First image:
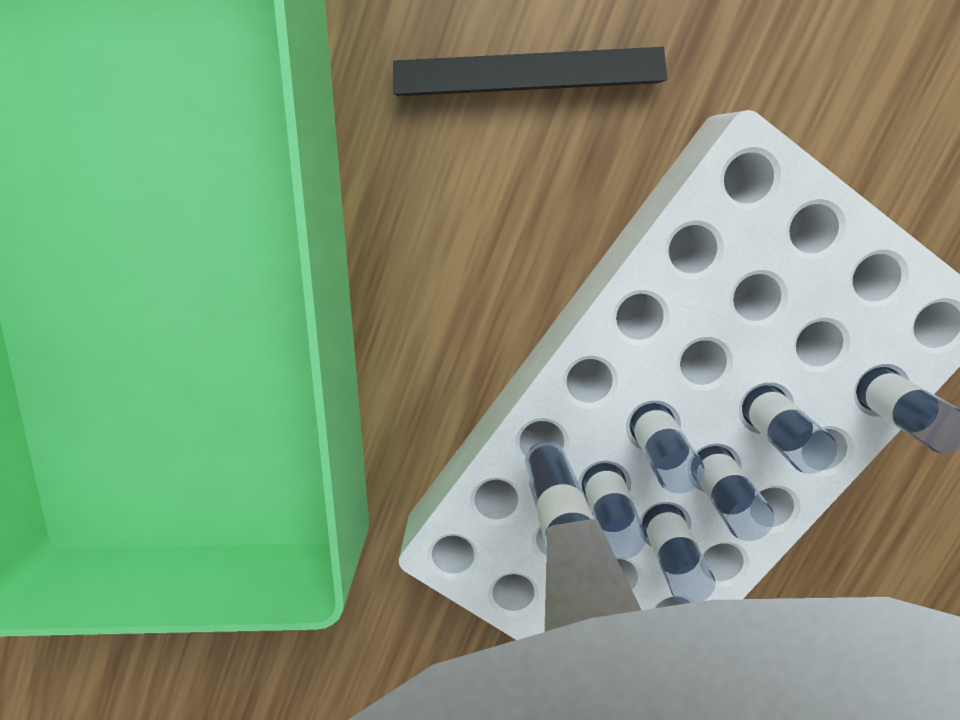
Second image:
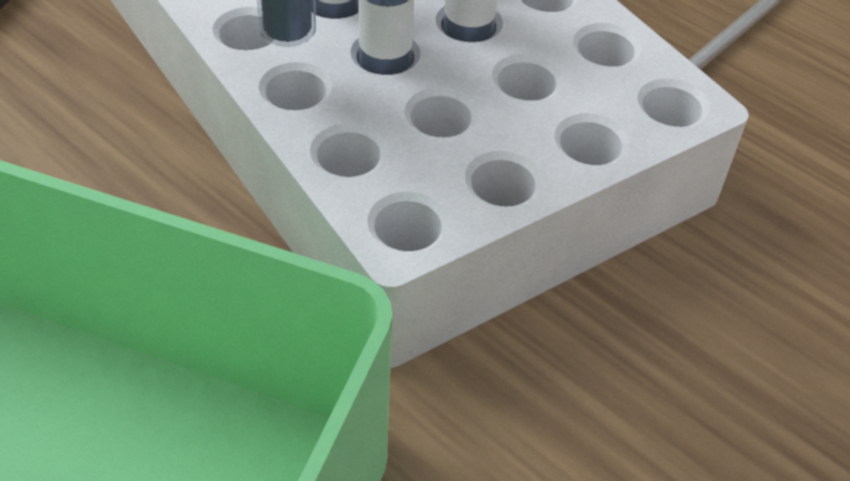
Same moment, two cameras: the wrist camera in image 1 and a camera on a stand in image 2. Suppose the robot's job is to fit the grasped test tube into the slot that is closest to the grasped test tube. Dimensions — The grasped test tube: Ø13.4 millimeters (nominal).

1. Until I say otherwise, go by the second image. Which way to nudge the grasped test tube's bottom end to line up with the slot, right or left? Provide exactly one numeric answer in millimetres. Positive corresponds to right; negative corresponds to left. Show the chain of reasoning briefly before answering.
Leading end at [287, 31], slot at [295, 85]
Gap along the axis ≈ 16.2 mm
Pushed straight in, it lands at [291, 84]
Its miss has a component of 4.1 px left
Scale that way ≈ 4.08 px/mm
Offset = 4.1 / 4.08 = 1.0 mm
=> 1.0

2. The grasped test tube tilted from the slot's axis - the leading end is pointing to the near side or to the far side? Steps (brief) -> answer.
If it were straight, the grasped test tube would be seen about 52° from end-on
It's seen about 55° from end-on
Its back end leans 55 - 52 = 3° to the far side, so its leading end points to the near side
=> Near side
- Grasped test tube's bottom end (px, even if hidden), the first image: [545, 460]
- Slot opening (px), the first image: [542, 443]
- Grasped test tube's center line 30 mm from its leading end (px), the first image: [560, 504]
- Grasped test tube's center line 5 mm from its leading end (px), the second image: [286, 13]
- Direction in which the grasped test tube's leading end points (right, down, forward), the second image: [-0.05, 0.70, 0.71]
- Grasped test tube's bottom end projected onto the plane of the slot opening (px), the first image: [542, 440]

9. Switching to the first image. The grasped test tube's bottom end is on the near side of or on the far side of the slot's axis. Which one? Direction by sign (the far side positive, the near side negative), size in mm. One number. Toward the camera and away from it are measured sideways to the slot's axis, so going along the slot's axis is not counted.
-1.1
